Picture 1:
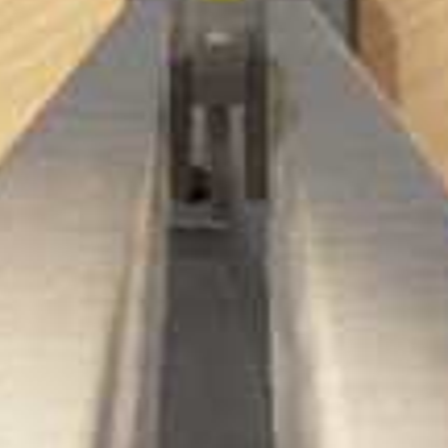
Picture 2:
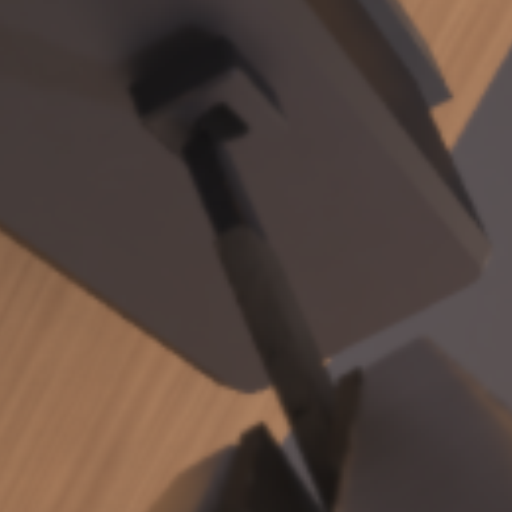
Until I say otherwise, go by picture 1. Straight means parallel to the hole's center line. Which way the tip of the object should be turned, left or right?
It should be turned to the left.
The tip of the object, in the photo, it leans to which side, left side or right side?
right
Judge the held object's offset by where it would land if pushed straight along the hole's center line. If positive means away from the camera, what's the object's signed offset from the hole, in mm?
+1.5 mm
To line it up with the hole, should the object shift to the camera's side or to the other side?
the camera's side
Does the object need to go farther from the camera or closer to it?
Closer to the camera, by 1.5 mm.
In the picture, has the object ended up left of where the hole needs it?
No
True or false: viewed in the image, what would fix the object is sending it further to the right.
False
